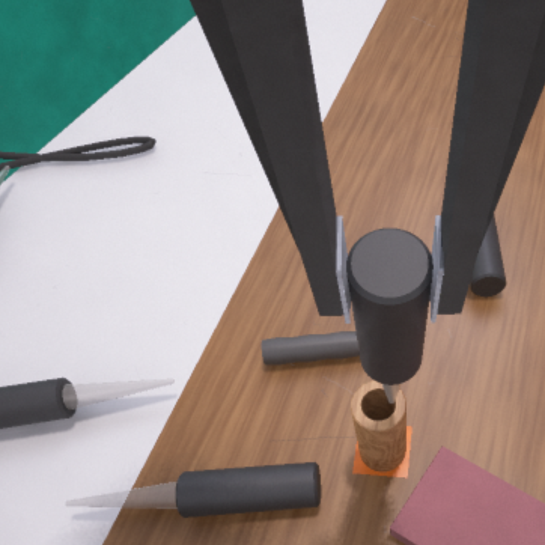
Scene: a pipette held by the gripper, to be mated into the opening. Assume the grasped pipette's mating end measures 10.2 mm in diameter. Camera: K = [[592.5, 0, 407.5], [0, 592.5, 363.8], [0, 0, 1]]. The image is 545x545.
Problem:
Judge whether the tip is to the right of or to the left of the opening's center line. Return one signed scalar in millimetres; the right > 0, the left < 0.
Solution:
5

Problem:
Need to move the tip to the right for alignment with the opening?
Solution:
No

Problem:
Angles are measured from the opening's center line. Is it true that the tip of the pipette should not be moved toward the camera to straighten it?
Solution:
No

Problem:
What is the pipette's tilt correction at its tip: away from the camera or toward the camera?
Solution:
The tip needs 8° toward the camera.
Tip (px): [391, 400]
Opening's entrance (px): [378, 404]
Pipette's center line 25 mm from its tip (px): [391, 376]
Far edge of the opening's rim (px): [377, 388]
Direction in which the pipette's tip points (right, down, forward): [-0.02, 0.34, 0.94]
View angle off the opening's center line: 24 degrees
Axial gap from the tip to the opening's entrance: 0 mm
